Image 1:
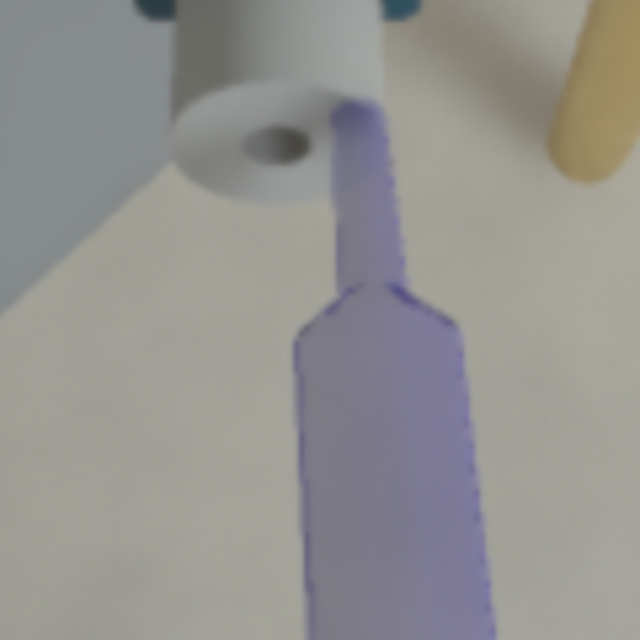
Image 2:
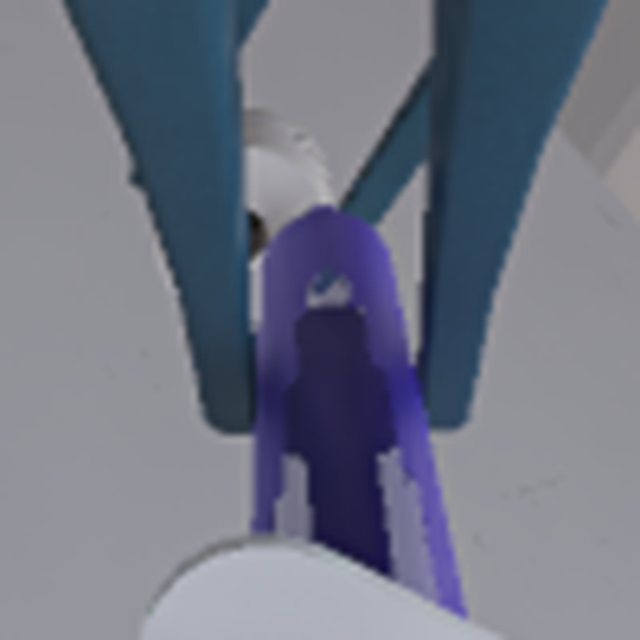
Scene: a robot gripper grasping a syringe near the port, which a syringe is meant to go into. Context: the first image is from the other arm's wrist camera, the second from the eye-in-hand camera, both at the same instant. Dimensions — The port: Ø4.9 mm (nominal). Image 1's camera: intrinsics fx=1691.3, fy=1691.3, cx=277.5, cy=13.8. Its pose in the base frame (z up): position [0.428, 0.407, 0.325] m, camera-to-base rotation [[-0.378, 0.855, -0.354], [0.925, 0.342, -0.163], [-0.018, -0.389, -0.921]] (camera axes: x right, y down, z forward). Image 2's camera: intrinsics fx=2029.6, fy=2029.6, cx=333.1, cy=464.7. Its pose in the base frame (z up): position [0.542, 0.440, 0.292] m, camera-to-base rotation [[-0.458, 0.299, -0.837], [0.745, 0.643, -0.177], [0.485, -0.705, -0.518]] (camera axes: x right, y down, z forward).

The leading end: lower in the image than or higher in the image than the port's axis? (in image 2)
higher
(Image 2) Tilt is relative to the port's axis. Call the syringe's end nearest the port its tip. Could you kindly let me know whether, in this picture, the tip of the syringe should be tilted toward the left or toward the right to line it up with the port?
The tip should be tilted toward the right.
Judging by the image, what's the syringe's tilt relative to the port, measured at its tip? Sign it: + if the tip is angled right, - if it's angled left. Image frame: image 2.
-2°
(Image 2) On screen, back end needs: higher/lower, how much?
Higher, 2°
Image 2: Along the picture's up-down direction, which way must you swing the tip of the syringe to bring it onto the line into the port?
Downward
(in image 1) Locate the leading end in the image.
(358, 113)
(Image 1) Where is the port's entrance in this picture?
(277, 146)
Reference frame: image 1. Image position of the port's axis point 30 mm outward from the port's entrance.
(275, 563)
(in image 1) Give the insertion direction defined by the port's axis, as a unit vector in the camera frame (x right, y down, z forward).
[0.00, -0.78, 0.63]
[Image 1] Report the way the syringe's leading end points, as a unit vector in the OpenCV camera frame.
[-0.04, -0.79, 0.61]
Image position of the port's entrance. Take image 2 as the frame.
(239, 235)
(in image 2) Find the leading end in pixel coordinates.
(322, 224)
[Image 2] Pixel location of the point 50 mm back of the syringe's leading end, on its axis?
(338, 409)
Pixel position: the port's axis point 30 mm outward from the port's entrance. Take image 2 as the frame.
(220, 318)
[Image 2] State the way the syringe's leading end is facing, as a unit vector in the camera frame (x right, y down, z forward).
[-0.03, -0.34, 0.94]
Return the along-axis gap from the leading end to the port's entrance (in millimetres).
0.4 mm
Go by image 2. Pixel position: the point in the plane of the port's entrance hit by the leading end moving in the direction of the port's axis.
(322, 223)
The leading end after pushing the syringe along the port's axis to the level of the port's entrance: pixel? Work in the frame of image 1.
(357, 108)
